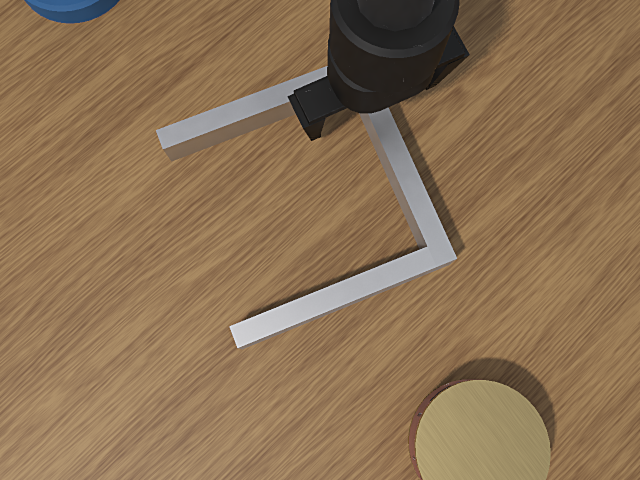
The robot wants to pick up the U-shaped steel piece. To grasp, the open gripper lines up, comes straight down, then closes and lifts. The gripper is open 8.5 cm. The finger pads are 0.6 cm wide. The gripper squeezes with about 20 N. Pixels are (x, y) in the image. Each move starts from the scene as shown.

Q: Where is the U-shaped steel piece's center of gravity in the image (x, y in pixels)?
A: (331, 187)

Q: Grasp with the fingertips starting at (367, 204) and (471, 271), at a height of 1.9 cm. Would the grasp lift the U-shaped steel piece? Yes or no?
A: No

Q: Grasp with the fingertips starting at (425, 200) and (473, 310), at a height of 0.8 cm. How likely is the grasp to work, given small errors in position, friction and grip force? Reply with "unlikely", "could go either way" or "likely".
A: unlikely
